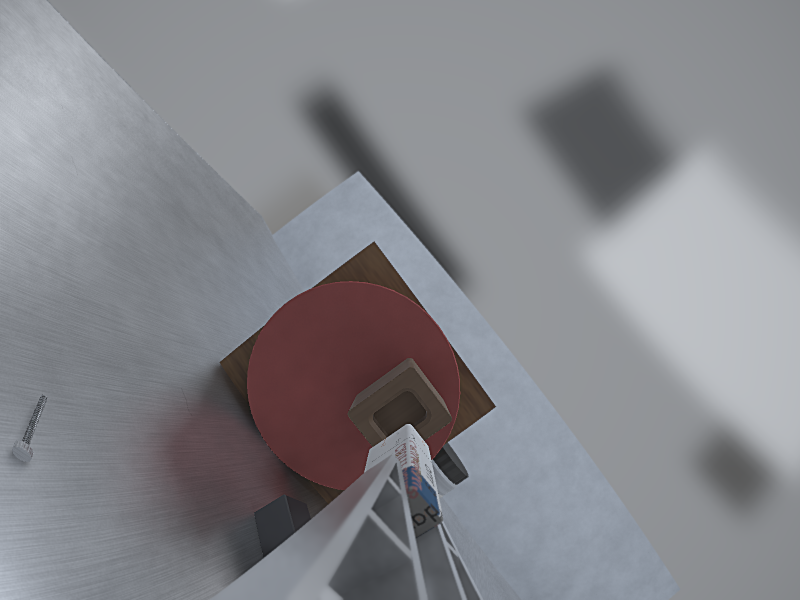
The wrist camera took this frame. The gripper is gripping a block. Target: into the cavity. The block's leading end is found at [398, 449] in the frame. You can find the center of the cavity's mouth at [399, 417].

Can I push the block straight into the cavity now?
Yes. It's lined up and straight, so push it straight in.
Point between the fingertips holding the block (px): [400, 487]
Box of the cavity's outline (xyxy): [369, 389, 430, 444]
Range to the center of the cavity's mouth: 19.0 cm
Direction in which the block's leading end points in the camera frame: [0.00, 0.00, 1.00]
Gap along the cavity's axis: 0.043 m
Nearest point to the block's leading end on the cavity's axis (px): [400, 447]
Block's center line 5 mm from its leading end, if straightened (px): [398, 454]
